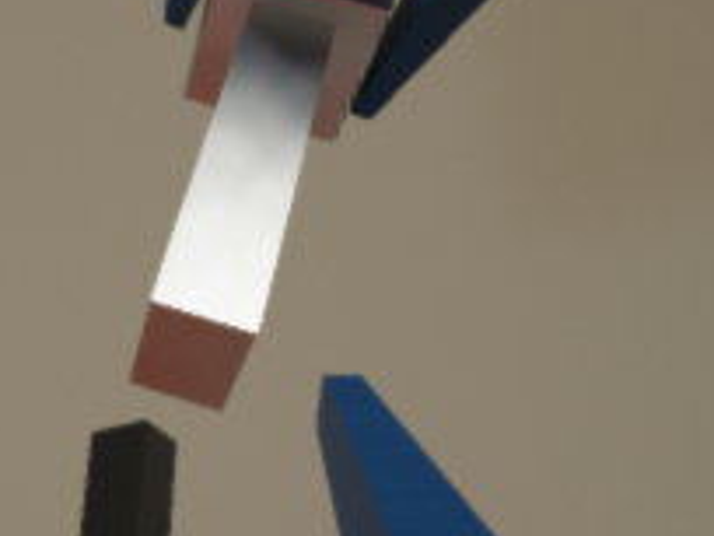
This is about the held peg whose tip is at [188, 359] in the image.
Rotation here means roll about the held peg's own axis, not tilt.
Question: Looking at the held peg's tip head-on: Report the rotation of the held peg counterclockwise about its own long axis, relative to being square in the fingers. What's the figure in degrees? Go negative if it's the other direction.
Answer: +15
